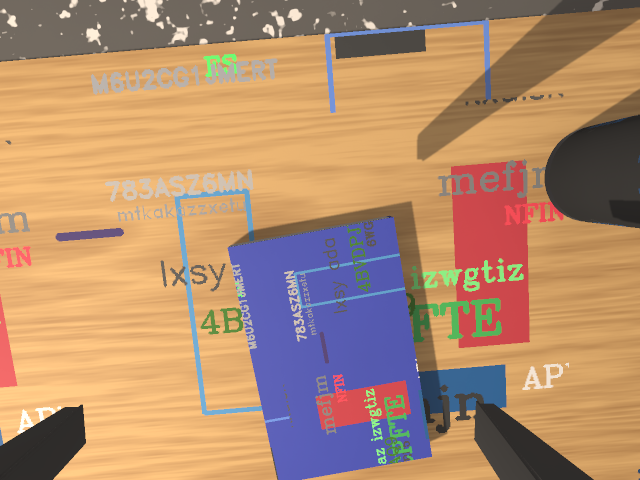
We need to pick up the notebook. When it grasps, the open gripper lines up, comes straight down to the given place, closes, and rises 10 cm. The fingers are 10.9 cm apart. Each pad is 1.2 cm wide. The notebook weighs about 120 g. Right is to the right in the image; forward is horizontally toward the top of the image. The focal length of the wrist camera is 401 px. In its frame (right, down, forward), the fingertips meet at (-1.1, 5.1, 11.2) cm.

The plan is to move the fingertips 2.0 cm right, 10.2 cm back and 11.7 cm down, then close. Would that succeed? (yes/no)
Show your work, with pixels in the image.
Open fingertips: (242, 469) and (423, 467)
Their height above the table: 0.4 cm
Way in: clear.
The fingers overlap it by 0.8 cm from their tips.
They meet a corner or a slope.
That's too steep for friction to hold.
Answer: no

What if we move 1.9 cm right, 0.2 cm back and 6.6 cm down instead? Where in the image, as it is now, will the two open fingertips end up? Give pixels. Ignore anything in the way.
(213, 341) and (459, 339)

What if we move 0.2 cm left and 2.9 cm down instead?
(126, 376) and (436, 373)

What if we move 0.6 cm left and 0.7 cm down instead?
(76, 410) and (445, 407)
